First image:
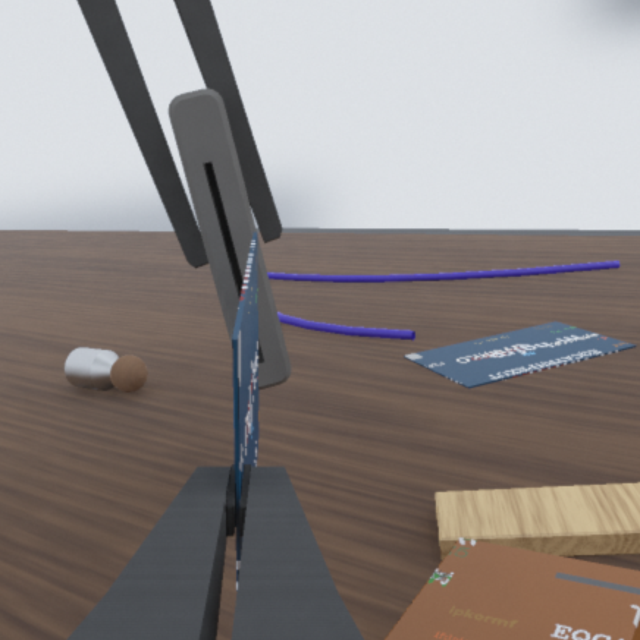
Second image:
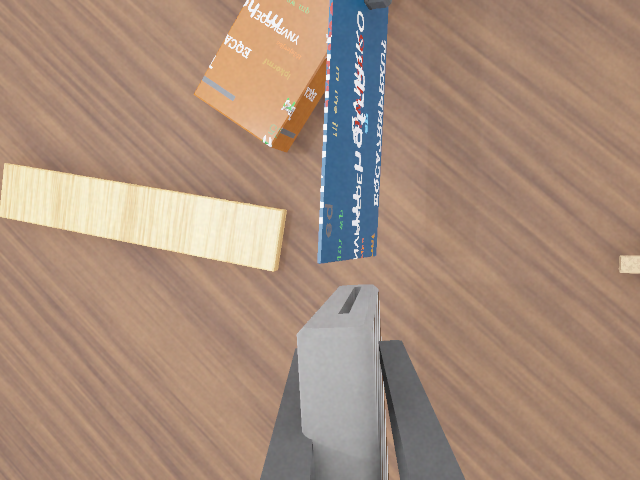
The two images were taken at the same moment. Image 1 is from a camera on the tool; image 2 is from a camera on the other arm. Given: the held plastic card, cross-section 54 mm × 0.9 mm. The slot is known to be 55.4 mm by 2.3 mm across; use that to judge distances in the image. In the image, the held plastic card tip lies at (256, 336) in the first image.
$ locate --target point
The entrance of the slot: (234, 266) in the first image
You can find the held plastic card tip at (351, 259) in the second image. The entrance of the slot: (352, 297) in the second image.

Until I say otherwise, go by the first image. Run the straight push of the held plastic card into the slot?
No. Swing the held plastic card's tail end 6° right, pivoting on its tip. Roll it 14° counterclockwise, as seen from its tail end. Shift the held plastic card 4.8 mm left and 16.4 mm up in the image. Then guide it straight in.

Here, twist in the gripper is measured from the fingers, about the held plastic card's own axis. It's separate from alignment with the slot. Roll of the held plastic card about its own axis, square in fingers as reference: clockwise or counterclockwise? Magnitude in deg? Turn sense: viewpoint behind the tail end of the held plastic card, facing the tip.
0°

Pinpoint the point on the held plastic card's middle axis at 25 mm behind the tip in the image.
(252, 369)

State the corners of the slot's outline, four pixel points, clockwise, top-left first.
(202, 164), (211, 161), (264, 362), (256, 364)

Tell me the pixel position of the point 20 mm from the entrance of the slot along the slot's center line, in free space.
(238, 283)

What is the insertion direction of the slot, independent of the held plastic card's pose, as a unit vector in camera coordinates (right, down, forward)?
[-0.12, -0.24, 0.96]

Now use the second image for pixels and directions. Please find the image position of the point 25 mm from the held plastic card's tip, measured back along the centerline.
(355, 175)

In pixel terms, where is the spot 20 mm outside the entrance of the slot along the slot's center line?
(348, 222)

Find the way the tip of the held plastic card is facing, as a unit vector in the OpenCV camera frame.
[-0.05, 1.00, 0.02]

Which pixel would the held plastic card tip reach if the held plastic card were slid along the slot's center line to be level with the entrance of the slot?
(353, 290)

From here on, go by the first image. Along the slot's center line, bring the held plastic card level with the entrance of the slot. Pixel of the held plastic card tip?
(254, 326)

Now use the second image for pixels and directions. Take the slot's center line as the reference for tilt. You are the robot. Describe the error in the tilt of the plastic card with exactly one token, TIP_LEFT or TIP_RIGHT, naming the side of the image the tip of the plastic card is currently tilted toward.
TIP_LEFT
